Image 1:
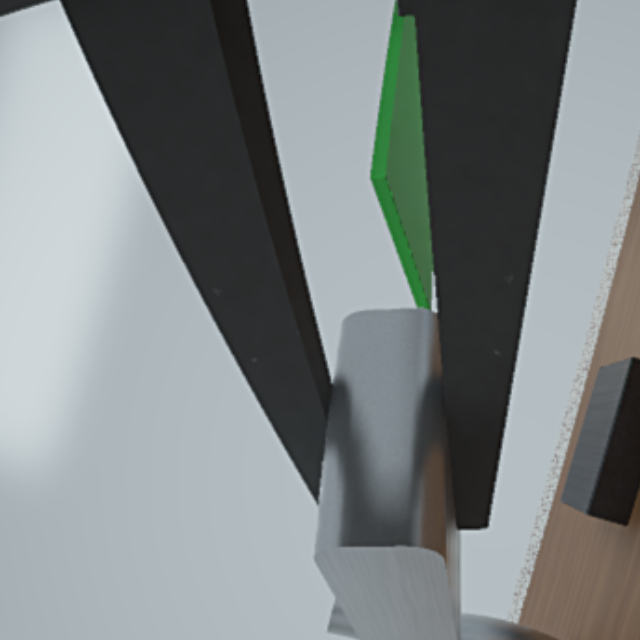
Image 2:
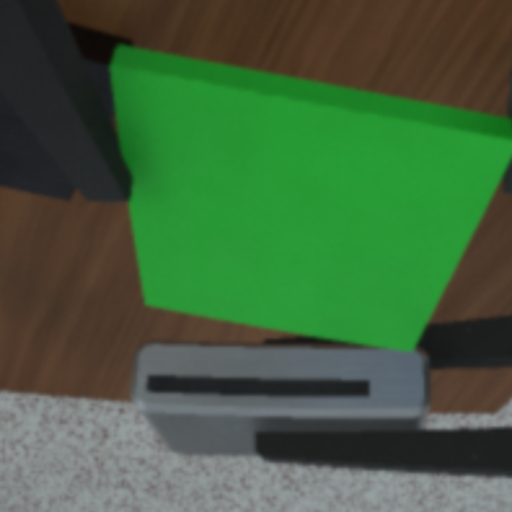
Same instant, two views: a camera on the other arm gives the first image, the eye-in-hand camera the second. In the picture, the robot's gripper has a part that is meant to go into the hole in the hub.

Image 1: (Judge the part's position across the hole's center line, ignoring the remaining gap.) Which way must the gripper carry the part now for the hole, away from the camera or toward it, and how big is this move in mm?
Away from the camera, 9 mm.
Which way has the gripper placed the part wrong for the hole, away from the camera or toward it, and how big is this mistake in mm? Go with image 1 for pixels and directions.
Toward the camera, 9 mm.
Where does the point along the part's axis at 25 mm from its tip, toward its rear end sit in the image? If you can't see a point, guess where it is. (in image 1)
(408,185)
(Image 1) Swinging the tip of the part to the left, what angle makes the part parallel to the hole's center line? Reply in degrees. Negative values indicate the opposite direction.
0.9
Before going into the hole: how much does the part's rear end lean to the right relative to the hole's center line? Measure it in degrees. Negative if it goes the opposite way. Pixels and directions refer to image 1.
-0.9
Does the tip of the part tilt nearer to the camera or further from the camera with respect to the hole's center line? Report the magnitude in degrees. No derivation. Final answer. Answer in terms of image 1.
7.0 degrees further
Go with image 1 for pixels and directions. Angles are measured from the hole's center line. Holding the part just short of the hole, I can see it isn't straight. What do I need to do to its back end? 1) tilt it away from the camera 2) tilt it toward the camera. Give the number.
1
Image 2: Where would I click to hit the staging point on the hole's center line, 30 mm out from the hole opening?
(244,347)
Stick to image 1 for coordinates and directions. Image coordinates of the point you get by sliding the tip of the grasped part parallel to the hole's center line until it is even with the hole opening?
(391,411)
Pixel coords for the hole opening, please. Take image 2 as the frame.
(257,387)
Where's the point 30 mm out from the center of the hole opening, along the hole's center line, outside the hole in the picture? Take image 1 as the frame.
(407,333)
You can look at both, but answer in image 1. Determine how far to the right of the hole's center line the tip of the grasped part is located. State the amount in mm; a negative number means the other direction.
-3
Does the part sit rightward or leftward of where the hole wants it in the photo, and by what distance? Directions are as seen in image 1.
Leftward, 3 mm
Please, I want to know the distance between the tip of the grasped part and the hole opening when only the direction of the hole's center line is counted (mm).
50
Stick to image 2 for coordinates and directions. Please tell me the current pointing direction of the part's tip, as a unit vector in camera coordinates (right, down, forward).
[-0.21, 0.54, 0.81]
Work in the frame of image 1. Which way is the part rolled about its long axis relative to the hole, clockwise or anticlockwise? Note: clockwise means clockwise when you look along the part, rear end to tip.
clockwise
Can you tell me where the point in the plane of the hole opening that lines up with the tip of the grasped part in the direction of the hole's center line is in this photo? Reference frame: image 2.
(293,392)
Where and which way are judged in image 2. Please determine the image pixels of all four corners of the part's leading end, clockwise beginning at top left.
(149,289), (413,336), (411,352), (145,305)
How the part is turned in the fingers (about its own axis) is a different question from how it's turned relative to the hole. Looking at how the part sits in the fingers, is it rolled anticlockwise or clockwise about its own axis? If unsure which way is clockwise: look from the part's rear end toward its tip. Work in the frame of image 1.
clockwise
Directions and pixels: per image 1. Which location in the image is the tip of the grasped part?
(403,252)
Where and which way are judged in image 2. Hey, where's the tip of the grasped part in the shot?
(279,322)
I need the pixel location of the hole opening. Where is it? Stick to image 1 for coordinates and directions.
(401,434)
